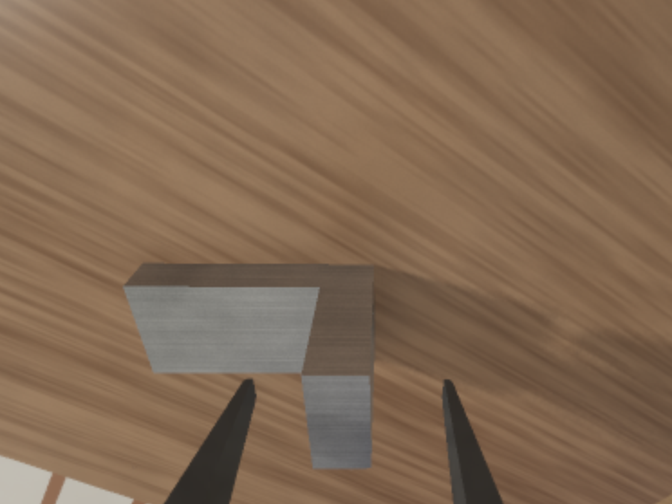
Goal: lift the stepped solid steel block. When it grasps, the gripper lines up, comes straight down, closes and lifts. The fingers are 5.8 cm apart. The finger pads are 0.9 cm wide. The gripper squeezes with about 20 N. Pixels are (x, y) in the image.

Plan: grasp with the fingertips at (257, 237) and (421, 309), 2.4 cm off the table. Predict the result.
It slips out as the fingers close.
